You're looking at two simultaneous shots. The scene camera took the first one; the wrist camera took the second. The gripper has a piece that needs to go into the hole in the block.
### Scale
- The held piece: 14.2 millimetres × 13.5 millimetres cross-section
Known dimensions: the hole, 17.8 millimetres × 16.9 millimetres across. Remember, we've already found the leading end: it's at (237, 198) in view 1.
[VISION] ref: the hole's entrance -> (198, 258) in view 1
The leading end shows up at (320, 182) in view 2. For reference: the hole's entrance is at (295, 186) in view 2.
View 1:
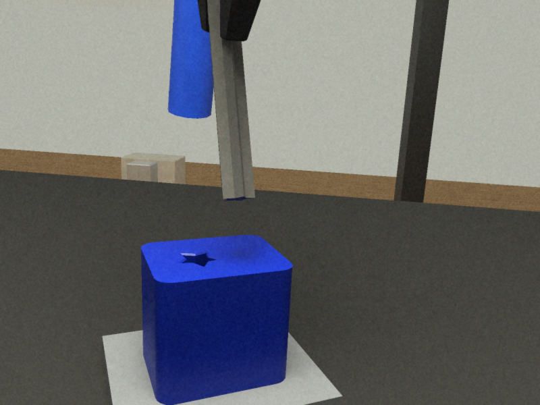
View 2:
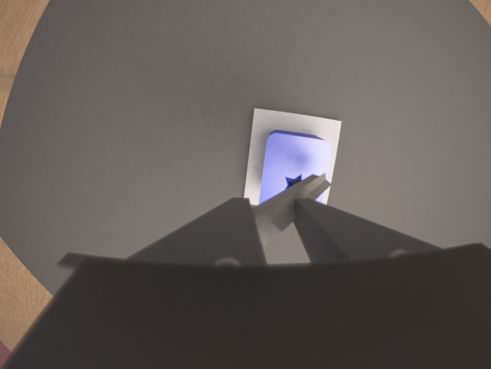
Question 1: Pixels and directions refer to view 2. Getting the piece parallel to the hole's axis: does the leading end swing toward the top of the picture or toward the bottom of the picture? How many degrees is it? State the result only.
3° up

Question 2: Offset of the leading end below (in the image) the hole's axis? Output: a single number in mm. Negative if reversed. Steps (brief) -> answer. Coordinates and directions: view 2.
Leading end at (320, 182), hole at (295, 186)
Gap along the axis ≈ 30.1 mm
Pushed straight in, it lands at (314, 172)
Its miss has a component of 14.6 px toward the top of the picture
Scale that way ≈ 1.27 px/mm
Offset = 14.6 / 1.27 = 11.5 mm
So: -11.5

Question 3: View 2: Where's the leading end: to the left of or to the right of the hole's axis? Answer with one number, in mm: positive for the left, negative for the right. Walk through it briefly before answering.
Leading end at (320, 182), hole at (295, 186)
Gap along the axis ≈ 30.1 mm
Pushed straight in, it lands at (314, 172)
Its miss has a component of 18.8 px to the right
Scale that way ≈ 1.29 px/mm
Offset = 18.8 / 1.29 = 14.6 mm
So: -14.6

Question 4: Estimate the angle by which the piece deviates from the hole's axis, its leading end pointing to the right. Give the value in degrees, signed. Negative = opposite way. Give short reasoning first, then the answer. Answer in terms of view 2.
Leading end at (320, 182)
50 mm back along its center line: (297, 199)
If it were straight, that would be at (336, 208)
The difference has a component of 38.1 px to the left
At about 2.07 px/mm, that's 38.1 / 2.07 = 18.4 mm
Its rear end leans asin(18.4 / 50) = 22° that way, so its leading end points to the right
So: 22

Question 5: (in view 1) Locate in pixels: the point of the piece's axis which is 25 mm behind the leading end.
(232, 140)

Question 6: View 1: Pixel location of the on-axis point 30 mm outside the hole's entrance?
(199, 193)

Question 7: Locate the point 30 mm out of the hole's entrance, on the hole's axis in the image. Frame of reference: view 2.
(297, 198)

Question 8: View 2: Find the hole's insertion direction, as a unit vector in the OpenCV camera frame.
[0.13, -0.26, 0.96]

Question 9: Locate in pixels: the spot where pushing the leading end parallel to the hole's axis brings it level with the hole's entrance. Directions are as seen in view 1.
(235, 266)

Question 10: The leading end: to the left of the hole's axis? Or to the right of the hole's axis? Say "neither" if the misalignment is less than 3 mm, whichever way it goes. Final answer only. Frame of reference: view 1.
right

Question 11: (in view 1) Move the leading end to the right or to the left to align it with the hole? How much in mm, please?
16.3 mm left

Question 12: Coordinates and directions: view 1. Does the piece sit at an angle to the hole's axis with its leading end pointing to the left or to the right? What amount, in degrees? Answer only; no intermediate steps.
6° right
